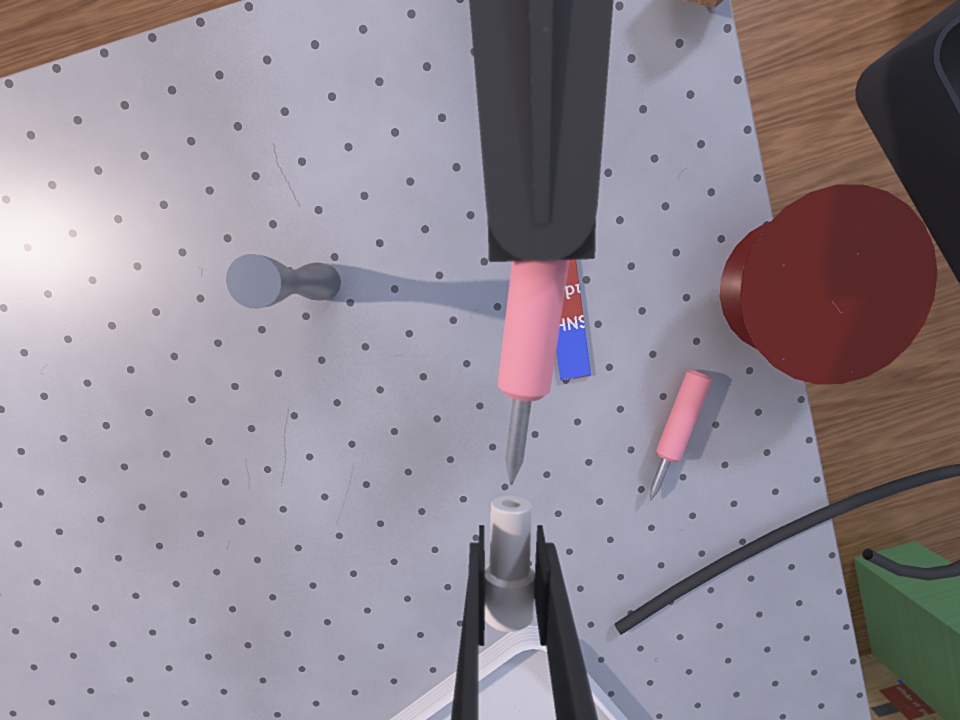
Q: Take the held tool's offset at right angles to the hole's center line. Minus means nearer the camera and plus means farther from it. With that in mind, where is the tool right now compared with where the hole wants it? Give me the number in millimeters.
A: +1.4 mm
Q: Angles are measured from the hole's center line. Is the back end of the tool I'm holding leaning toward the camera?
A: Yes.
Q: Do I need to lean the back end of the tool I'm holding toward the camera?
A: No.
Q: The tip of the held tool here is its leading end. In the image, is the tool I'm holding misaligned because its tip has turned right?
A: No
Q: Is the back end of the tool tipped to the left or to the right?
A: right
